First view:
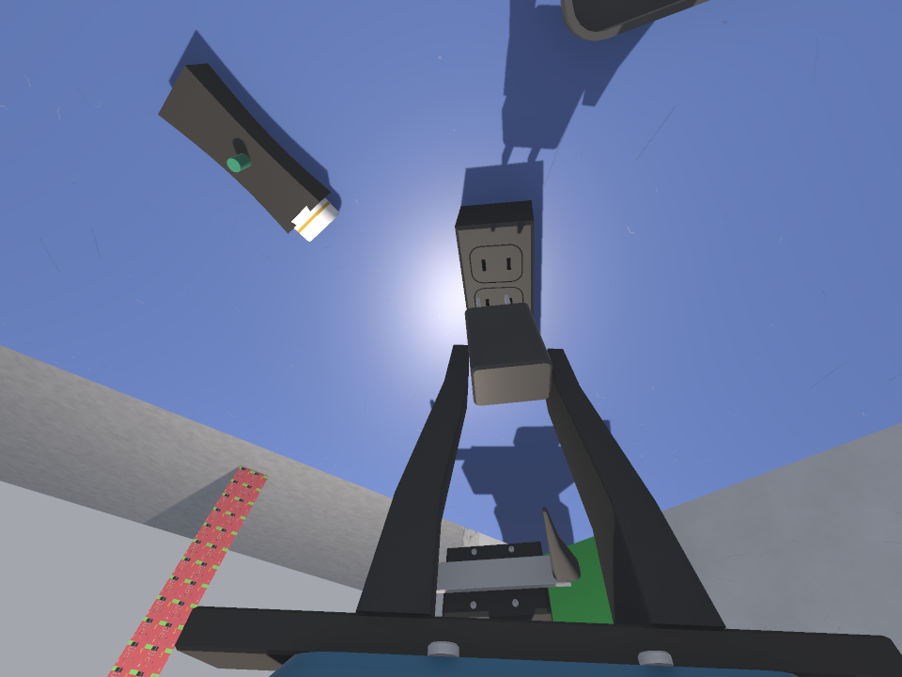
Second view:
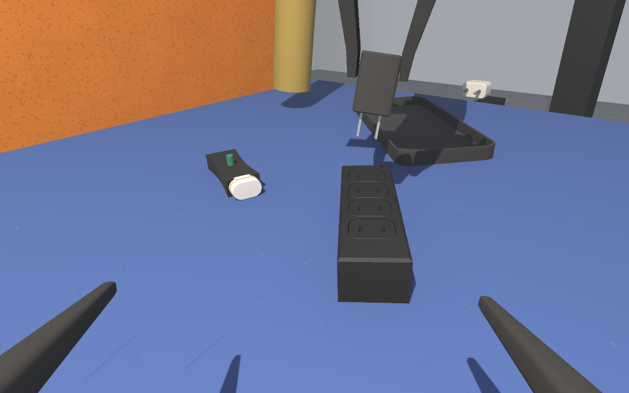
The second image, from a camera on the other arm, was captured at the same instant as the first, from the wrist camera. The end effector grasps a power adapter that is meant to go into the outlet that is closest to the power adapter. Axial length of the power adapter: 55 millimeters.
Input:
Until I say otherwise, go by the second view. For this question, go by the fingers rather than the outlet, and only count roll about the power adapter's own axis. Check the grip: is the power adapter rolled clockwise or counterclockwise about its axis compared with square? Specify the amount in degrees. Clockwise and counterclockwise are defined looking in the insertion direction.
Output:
counterclockwise, 7°
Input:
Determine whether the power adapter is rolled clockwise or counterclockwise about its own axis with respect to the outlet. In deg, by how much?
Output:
clockwise, 2°
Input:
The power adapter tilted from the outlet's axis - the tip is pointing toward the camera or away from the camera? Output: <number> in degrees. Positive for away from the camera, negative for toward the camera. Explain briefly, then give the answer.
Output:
If it were straight, the power adapter would be seen about 71° from end-on
It's seen about 77° from end-on
Its tail end leans 77 - 71 = 6° away from the camera, so its tip points toward the camera
Final answer: -6
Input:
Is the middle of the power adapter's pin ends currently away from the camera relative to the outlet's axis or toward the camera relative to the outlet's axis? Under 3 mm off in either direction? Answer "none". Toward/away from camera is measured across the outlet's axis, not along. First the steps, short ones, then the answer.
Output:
The second view: tip at [366, 137], outlet at [366, 175]
The first view: tip at [492, 302], outlet at [496, 264]
Let g be the gap along the axis, d the offset away from the second view's camera, and s the offset to the right in the second view
s ≈ -0.8 mm
In the second view it looks 26.8 mm out along the axis: 0.91 g + 0.41 d = 26.8
In the first view it looks 16.6 mm out along the axis: 0.48 g - 0.87 d - 0.07 s = 16.6
Solving: g = 30.4 mm, d = -2.2 mm
Final answer: none
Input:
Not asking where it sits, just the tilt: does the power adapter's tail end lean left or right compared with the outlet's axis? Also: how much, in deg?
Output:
right, 9°
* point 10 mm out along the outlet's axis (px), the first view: [495, 274]
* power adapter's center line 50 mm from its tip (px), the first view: [509, 374]
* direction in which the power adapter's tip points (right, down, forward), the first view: [-0.04, -0.55, 0.84]
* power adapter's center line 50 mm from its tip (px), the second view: [380, 61]
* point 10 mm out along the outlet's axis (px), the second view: [367, 163]
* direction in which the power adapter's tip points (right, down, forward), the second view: [-0.13, 0.91, 0.39]
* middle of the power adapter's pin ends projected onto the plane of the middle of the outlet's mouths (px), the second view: [365, 176]
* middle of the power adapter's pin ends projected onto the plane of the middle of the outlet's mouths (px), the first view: [494, 268]
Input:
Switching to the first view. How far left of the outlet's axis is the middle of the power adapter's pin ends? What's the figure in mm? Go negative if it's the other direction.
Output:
0.6
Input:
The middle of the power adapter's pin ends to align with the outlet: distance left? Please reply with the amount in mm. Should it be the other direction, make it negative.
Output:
-0.6
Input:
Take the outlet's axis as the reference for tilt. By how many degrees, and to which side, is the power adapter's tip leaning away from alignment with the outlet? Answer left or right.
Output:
9 degrees, left
